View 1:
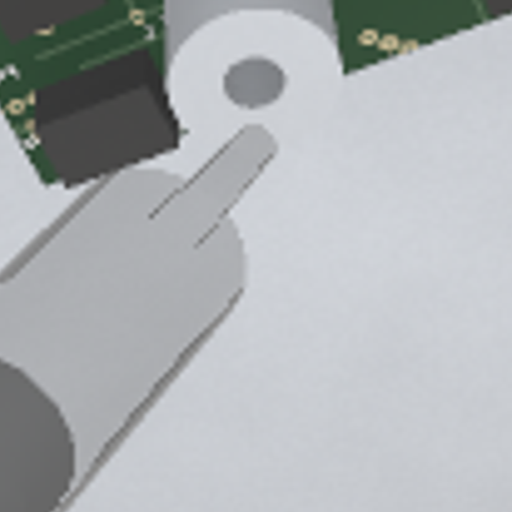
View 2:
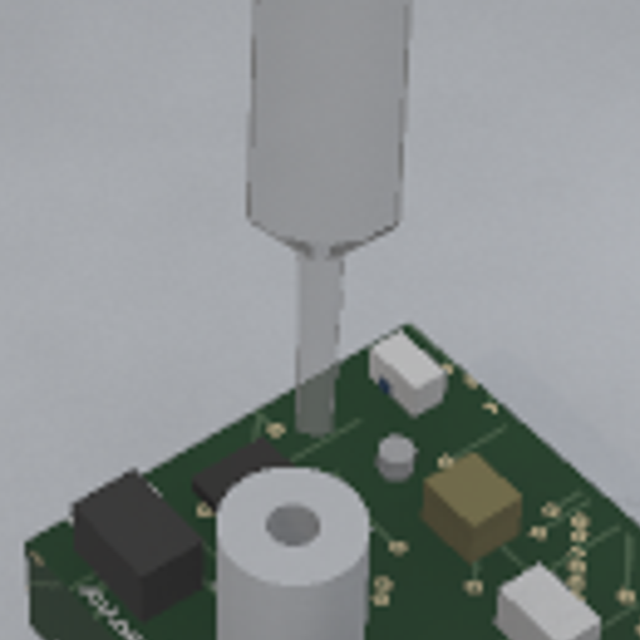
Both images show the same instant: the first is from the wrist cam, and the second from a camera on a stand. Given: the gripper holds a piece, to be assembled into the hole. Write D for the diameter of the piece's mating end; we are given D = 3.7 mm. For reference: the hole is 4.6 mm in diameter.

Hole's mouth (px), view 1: (254, 82)
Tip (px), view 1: (256, 144)
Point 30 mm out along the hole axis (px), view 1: (278, 320)
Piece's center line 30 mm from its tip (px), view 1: (79, 334)
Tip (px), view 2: (313, 427)
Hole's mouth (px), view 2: (293, 525)
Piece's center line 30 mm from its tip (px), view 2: (329, 76)
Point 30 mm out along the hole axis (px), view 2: (299, 276)
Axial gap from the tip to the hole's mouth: 11.4 mm
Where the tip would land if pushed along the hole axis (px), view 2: (310, 517)
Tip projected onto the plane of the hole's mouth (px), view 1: (248, 64)
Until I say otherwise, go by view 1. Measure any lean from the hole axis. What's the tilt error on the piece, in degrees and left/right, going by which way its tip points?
22° right
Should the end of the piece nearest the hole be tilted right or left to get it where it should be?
left
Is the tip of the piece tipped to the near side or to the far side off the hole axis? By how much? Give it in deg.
Far side, 11°
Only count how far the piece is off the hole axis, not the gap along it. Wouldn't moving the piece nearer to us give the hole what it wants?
No
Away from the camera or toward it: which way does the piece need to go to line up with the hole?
away
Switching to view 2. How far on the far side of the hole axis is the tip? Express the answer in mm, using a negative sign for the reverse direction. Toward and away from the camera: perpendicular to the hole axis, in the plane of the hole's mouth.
0.9
